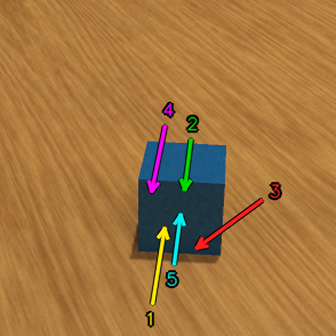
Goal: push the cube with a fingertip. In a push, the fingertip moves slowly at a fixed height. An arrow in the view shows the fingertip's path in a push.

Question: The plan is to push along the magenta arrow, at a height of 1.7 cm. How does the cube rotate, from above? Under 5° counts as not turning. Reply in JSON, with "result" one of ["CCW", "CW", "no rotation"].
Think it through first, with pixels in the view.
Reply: The push goes from [164, 126] to [151, 191].
In the view, it goes mostly down.
The center of mass is at [183, 197].
The push's line passes left of the center of mass.
Pushing down, left of the center of mass, turns it counterclockwise.
Answer: {"result": "CCW"}
